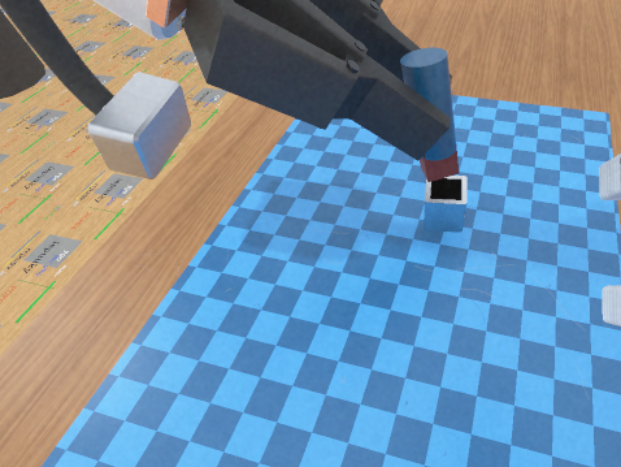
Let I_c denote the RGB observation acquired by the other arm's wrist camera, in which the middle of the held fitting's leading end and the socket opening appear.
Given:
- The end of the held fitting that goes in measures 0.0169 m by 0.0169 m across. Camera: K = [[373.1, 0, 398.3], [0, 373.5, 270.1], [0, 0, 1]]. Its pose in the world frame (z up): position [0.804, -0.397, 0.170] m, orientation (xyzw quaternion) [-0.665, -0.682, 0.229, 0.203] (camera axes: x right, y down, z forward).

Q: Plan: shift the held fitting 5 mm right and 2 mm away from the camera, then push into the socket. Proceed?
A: No. Swing the held fitting's top 11° right and 9° towards the camera, pivoting on its tip. Roll it 18° clockwise, as seen from its top. Then make that move, and push it straight in.
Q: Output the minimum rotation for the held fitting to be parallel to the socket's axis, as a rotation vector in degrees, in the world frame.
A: [-10, 10, 0]
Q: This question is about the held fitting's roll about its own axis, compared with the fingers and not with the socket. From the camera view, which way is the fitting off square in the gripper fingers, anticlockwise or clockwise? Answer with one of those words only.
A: anticlockwise
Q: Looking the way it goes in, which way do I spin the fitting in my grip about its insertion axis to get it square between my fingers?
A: Clockwise
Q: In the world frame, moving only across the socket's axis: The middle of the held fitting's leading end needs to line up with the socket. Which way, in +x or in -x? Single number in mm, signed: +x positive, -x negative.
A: -1
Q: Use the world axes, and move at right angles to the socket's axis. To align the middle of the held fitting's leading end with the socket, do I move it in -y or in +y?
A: +y
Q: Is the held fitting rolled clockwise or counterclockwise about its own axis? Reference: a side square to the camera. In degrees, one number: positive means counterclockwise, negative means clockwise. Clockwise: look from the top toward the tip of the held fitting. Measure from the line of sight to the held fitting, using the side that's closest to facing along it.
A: 11
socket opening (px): (446, 188)
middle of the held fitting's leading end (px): (439, 171)
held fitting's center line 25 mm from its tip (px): (433, 126)
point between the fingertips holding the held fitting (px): (435, 116)
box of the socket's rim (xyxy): [430, 177, 461, 200]
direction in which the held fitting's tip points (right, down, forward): [0.20, 0.70, 0.68]
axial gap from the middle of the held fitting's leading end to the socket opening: 14 mm
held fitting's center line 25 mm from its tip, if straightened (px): (442, 129)
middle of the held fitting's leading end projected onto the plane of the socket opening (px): (437, 190)
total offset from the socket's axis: 5 mm
